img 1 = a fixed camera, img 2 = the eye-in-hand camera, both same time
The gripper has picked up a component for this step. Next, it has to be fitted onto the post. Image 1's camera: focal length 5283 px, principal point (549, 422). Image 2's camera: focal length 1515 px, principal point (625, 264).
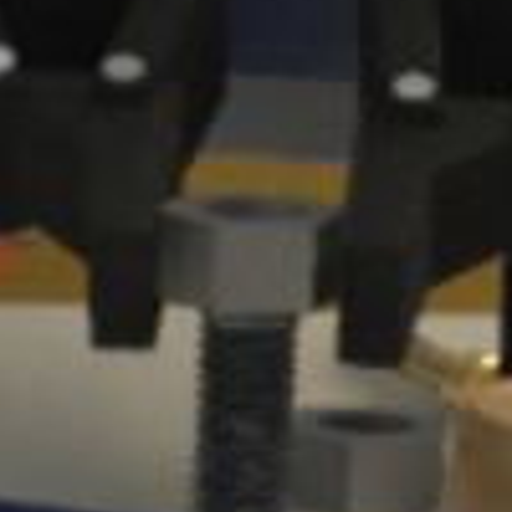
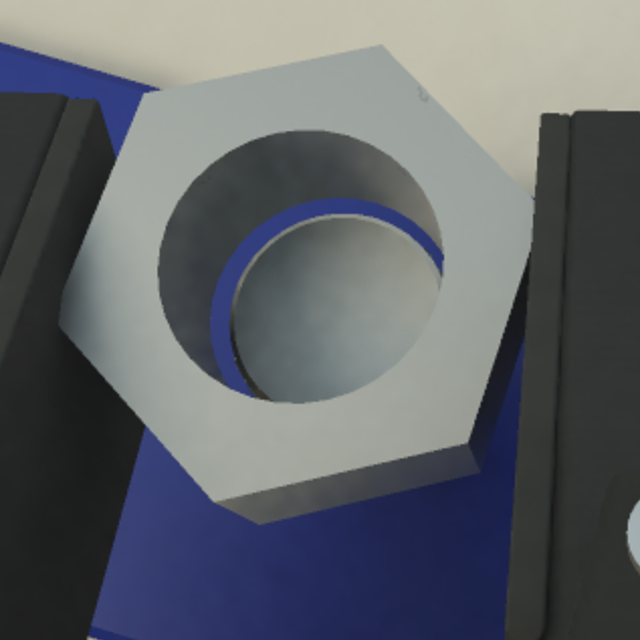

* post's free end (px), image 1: (249, 311)
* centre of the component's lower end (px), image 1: (249, 296)
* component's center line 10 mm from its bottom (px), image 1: (252, 210)
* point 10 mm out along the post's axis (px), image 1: (253, 225)
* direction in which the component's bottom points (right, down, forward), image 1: [-0.05, 0.97, 0.24]
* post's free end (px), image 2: (338, 317)
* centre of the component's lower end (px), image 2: (335, 316)
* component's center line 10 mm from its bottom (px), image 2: (302, 264)
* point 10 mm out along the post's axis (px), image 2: (304, 272)
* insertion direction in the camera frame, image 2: [-0.02, 0.24, 0.97]
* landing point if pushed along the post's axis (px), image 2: (340, 322)
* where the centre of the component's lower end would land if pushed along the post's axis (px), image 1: (248, 310)
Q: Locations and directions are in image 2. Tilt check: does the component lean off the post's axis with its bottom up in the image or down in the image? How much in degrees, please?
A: down, 1°
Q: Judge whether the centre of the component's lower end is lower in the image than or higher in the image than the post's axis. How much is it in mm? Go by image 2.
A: lower, 0.3 mm
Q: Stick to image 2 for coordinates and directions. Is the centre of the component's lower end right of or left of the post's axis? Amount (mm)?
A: right, 0.1 mm
